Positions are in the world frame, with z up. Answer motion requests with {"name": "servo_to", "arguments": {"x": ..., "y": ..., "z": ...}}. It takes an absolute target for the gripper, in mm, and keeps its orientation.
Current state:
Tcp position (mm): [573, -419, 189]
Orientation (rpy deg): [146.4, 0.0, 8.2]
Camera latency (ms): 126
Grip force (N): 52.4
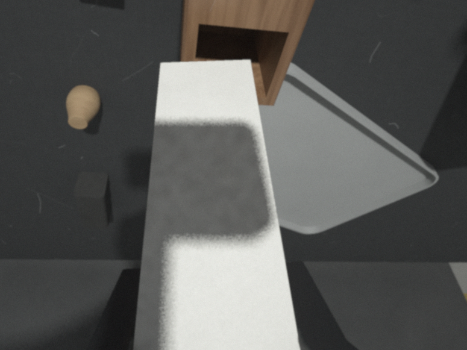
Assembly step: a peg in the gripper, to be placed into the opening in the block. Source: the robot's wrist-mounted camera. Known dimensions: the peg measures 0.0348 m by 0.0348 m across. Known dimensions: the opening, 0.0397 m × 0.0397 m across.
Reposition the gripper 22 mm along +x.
{"name": "servo_to", "arguments": {"x": 595, "y": -419, "z": 189}}

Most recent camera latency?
126 ms
